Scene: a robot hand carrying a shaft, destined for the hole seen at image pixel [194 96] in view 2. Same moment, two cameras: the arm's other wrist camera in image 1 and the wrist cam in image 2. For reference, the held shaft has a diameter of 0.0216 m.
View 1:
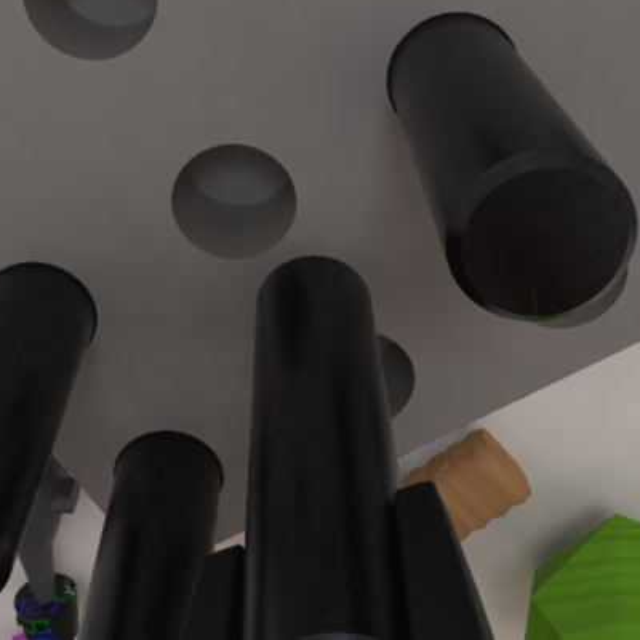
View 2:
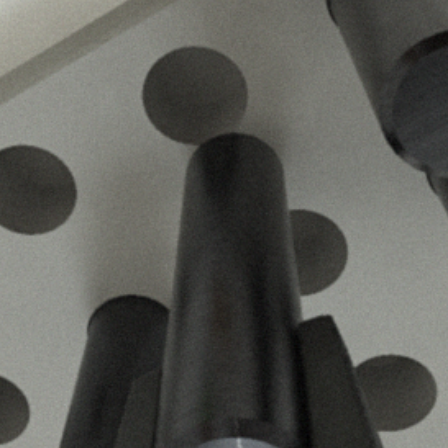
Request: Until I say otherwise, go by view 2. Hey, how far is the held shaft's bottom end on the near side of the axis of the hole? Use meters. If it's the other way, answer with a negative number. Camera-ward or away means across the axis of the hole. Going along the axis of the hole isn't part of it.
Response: -0.0176
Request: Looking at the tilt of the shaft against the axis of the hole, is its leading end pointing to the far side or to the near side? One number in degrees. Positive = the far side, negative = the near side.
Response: 0.0
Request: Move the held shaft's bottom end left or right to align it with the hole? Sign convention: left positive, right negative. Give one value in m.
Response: +0.0094
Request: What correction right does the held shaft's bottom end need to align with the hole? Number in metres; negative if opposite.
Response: -0.0094
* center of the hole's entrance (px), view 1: (356,381)
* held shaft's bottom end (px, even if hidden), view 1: (313,303)
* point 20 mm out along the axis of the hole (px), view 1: (364,443)
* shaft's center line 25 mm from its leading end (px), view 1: (317,376)
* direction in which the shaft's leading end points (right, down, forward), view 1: [0.02, -0.40, 0.92]
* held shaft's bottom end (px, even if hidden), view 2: (234,174)
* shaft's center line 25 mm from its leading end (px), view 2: (235,231)
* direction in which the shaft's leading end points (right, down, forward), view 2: [0.06, -0.33, 0.94]
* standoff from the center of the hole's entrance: 0.0010 m
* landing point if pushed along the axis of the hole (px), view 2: (234,172)
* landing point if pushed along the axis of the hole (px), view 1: (313,300)
